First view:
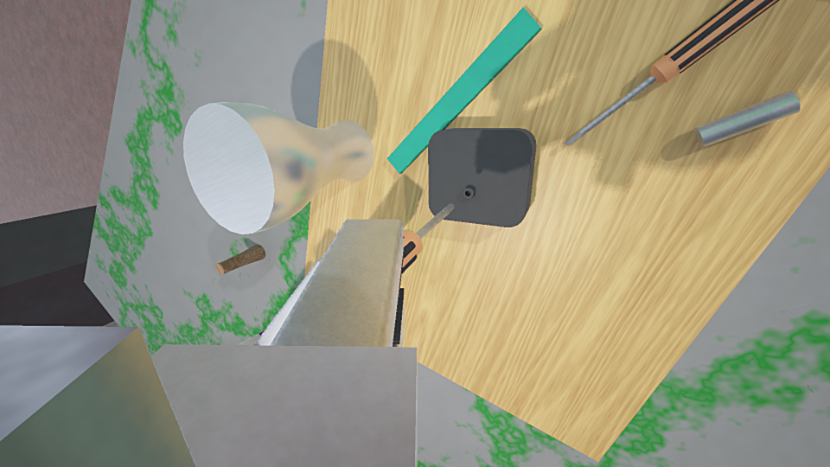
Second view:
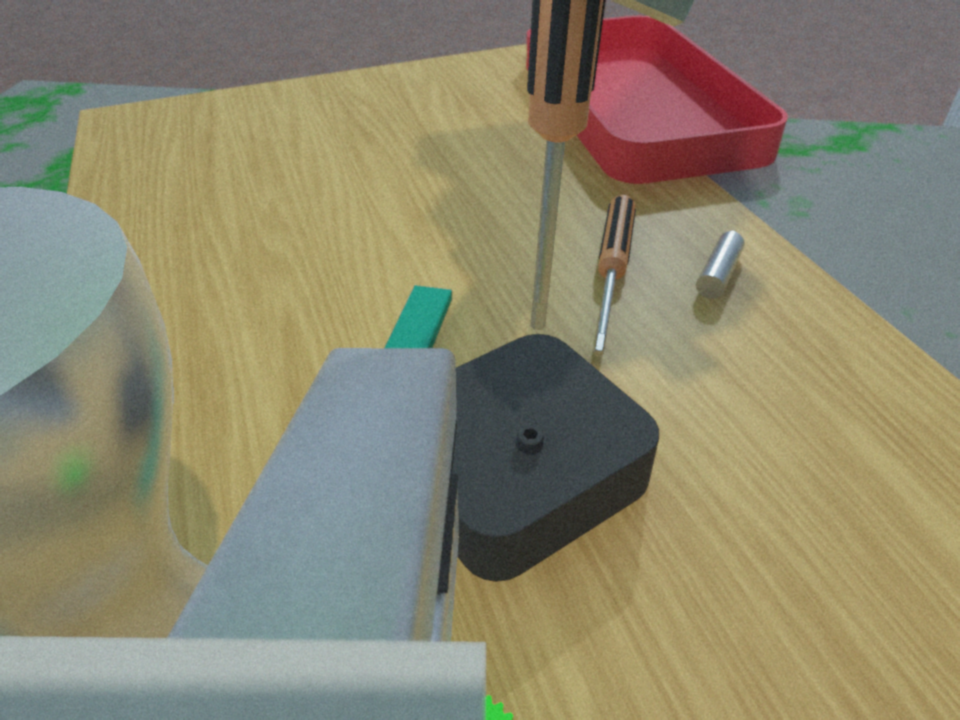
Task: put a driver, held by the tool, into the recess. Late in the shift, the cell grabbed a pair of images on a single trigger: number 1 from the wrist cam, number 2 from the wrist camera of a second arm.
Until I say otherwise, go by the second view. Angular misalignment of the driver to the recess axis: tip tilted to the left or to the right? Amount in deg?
left, 2°
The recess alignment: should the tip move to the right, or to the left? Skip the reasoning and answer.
left
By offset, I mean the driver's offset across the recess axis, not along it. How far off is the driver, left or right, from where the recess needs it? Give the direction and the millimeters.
0.8 mm right
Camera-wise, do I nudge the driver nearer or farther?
nearer
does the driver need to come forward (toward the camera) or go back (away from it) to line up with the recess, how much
forward, 2.3 mm
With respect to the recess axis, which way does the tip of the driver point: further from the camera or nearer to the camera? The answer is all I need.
further
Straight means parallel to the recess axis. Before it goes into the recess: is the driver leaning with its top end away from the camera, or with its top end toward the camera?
toward
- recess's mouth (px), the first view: (468, 193)
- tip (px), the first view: (451, 206)
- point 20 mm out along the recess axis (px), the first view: (459, 199)
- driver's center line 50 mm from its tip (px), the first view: (417, 236)
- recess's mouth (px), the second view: (530, 433)
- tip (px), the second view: (537, 326)
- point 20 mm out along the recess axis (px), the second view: (532, 388)
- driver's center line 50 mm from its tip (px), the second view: (553, 159)
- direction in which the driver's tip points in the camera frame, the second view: [-0.01, 0.71, 0.70]
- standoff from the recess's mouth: 41.6 mm
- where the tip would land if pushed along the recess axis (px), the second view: (533, 428)
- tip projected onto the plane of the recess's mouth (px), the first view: (470, 192)
